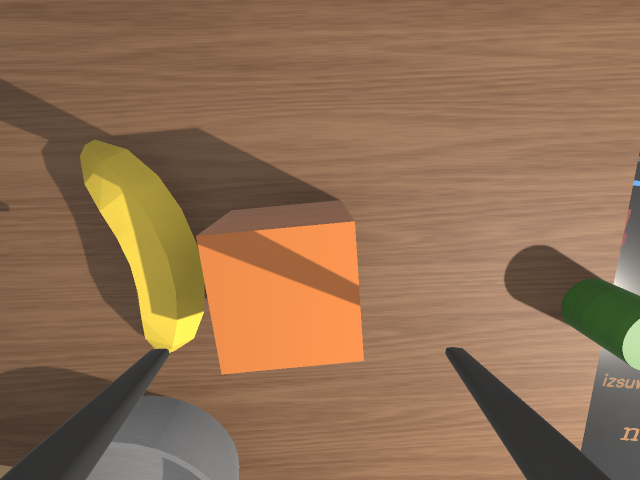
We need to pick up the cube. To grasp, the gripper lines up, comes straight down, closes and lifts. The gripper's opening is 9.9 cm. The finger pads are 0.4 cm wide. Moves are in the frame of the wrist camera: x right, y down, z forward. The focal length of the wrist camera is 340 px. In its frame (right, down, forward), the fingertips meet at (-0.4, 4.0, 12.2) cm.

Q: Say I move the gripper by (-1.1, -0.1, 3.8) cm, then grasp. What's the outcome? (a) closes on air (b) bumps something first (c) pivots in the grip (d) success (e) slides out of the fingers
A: d

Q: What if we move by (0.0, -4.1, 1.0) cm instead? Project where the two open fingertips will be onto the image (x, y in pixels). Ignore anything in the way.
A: (180, 237) and (436, 238)

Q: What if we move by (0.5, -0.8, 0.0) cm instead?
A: (184, 329) and (459, 328)

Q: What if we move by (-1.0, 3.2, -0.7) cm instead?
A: (129, 457) and (423, 452)
